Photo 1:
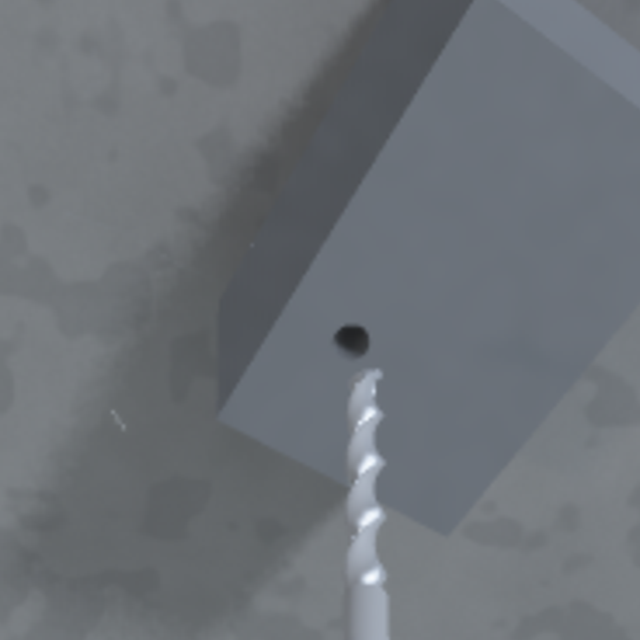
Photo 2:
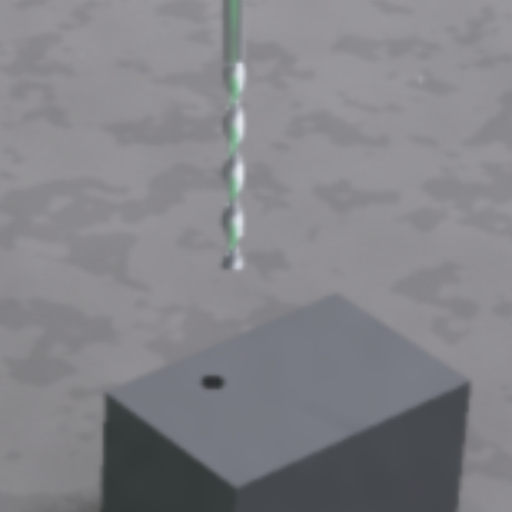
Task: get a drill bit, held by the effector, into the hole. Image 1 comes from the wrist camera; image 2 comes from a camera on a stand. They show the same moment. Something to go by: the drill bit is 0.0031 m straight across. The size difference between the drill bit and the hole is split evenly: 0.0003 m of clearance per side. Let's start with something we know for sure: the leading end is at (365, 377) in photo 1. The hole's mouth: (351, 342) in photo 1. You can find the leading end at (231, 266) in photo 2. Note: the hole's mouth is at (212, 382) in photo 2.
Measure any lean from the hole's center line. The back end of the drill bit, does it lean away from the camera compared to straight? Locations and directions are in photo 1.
No

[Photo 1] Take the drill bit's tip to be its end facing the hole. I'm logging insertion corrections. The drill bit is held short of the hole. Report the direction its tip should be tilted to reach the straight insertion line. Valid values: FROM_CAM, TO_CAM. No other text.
TO_CAM

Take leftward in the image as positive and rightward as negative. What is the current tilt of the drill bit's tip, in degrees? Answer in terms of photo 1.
-3°

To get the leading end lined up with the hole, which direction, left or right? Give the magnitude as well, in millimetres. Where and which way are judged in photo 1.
Left, 0.9 mm

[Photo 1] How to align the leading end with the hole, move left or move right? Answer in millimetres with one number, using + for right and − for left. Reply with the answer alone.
-0.9

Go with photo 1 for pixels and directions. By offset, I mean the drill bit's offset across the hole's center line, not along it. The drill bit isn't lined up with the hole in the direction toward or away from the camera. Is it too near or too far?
Too near

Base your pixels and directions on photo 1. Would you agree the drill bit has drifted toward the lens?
Yes
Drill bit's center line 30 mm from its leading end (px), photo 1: (365, 574)
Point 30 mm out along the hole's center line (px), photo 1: (372, 526)
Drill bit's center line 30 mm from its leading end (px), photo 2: (233, 80)
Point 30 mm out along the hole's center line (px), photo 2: (222, 210)
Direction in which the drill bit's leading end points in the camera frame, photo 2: [0.03, 0.89, 0.45]
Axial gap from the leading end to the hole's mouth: 16.9 mm
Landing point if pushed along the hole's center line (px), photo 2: (225, 361)
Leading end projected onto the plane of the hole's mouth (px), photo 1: (353, 284)

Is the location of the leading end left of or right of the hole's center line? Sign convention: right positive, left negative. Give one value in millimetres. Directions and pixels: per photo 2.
1.7
